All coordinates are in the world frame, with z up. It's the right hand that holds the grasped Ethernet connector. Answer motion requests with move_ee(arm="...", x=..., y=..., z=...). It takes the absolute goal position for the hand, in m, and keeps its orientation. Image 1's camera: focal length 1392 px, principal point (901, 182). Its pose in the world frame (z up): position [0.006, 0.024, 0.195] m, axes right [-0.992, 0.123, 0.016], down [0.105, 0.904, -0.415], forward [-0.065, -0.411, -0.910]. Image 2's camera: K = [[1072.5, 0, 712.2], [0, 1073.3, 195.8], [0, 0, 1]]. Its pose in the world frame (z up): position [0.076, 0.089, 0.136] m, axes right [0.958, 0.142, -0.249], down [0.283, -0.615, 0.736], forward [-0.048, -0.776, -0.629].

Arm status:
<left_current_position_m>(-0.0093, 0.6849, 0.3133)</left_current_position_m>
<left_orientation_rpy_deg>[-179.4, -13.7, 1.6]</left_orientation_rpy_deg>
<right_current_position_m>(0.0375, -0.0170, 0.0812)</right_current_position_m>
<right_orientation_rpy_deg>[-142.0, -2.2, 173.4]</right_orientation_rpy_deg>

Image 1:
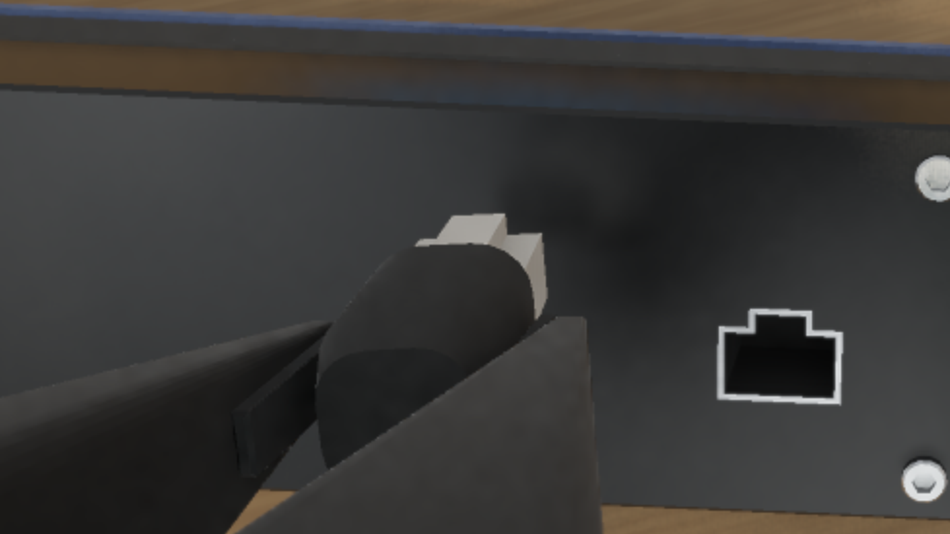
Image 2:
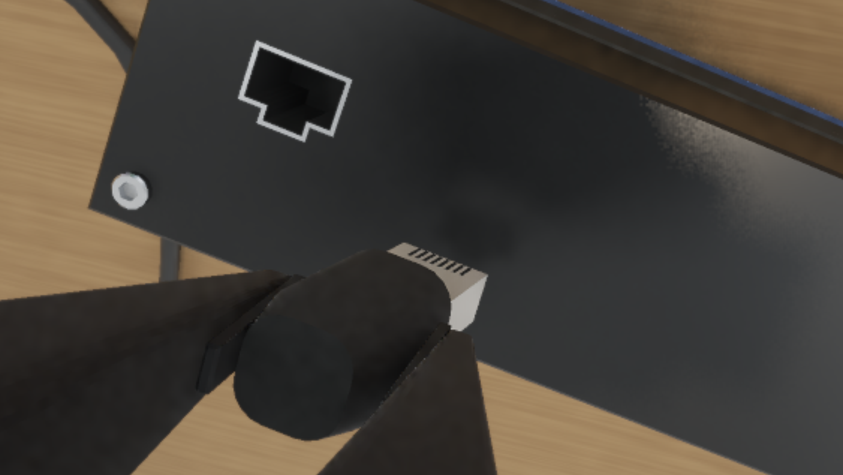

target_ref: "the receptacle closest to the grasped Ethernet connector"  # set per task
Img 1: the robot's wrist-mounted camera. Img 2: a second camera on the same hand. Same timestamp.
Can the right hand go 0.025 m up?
move_ee(arm="right", x=0.0375, y=-0.0170, z=0.1062)
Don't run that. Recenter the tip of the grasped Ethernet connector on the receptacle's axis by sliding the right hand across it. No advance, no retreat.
move_ee(arm="right", x=0.0113, y=-0.0021, z=0.0730)
